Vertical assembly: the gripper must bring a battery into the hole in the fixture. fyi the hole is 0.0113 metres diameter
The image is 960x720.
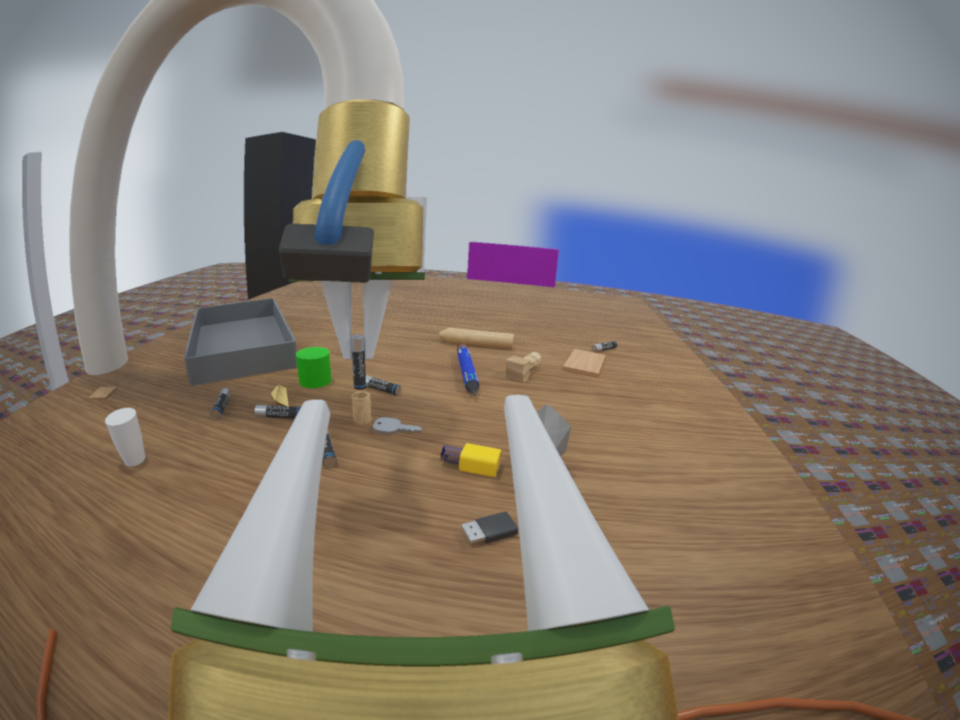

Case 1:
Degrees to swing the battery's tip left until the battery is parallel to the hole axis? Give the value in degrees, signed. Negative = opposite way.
0.2
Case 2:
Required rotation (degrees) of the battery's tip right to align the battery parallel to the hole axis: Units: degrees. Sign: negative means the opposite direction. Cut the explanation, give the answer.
-0.2
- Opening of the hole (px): (360, 395)
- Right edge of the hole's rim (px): (367, 395)
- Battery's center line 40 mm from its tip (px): (357, 341)
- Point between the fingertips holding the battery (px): (358, 358)
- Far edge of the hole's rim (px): (360, 392)
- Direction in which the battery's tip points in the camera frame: [-0.06, 0.93, 0.36]
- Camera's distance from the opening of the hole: 34.5 cm
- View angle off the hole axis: 63.7°
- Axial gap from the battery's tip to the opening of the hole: 7.0 mm
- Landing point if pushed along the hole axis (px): (360, 395)
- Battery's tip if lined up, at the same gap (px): (360, 387)
